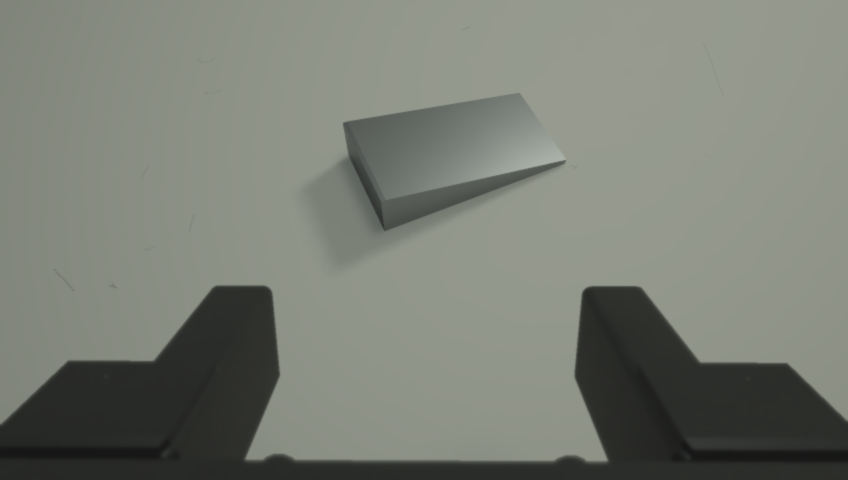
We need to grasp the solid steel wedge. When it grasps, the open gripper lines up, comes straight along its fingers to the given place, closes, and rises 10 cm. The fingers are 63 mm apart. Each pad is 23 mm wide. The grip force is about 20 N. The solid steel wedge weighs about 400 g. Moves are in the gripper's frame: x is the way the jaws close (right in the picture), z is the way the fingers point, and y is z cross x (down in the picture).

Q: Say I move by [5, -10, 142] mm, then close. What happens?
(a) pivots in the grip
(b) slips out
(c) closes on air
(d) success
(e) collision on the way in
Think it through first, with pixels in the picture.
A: Open fingertips: [365, 149] and [515, 149]
Their height above the table: 19 mm
Way in: a finger hits the solid steel wedge at [363, 164].
Answer: e
